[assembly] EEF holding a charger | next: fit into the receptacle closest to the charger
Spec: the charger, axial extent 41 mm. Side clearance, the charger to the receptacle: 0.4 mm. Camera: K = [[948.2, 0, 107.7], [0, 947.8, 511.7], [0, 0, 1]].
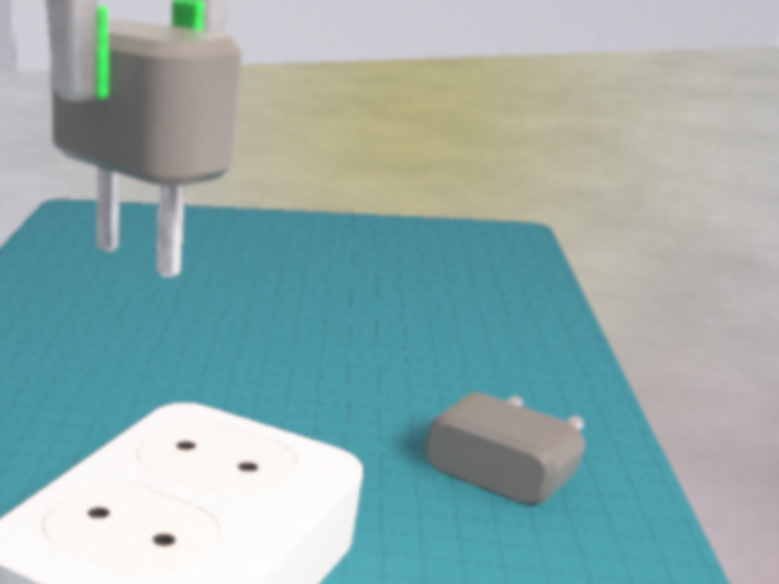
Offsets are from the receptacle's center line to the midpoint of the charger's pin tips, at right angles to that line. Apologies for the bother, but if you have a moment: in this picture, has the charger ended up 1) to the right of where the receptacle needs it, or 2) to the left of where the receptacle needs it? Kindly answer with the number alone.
1
